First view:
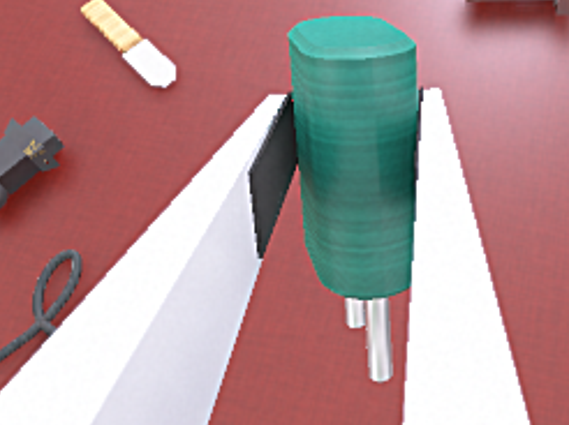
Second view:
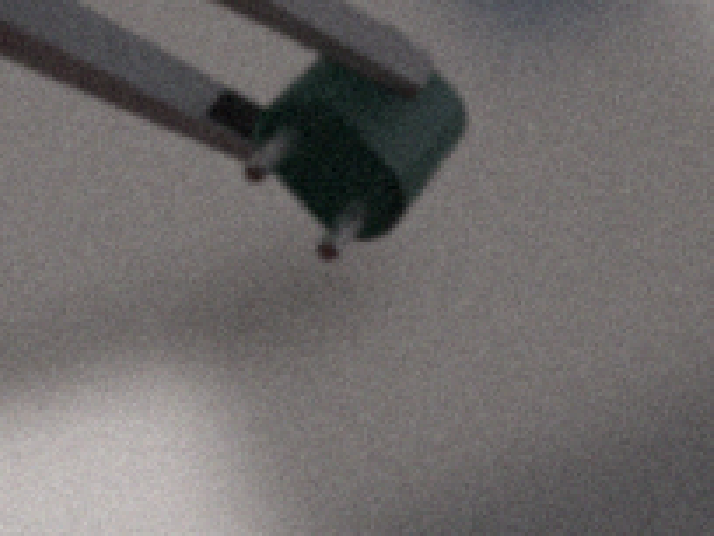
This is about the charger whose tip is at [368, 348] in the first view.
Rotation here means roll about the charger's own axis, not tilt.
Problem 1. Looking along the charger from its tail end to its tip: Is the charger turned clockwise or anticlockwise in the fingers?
anticlockwise
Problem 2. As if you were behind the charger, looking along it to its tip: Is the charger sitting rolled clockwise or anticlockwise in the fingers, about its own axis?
anticlockwise
